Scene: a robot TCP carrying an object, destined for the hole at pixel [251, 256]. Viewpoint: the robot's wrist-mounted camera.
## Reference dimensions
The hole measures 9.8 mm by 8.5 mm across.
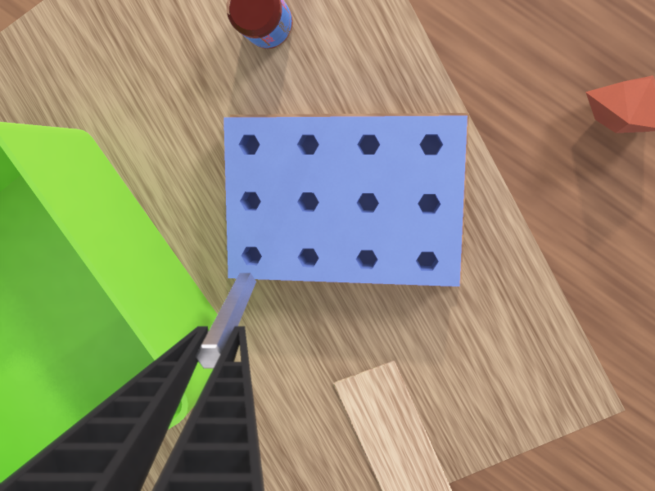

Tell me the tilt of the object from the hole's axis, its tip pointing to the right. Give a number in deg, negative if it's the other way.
-7
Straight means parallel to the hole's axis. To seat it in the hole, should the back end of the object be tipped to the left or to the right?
left
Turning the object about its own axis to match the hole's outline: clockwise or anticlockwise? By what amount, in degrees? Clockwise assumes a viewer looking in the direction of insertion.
0°
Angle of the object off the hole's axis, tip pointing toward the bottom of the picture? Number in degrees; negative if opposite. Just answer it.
-7
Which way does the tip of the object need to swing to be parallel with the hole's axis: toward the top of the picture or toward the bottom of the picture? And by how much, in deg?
7° down
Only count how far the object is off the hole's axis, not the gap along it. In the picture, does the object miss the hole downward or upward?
It misses downward in the picture.
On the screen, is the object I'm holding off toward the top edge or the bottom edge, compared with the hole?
bottom
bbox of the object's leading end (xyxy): [237, 273, 254, 288]
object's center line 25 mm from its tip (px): (235, 302)
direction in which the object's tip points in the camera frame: [0.01, -0.27, 0.96]
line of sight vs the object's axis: 22°
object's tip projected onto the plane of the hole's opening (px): (252, 275)
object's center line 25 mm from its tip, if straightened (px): (227, 295)
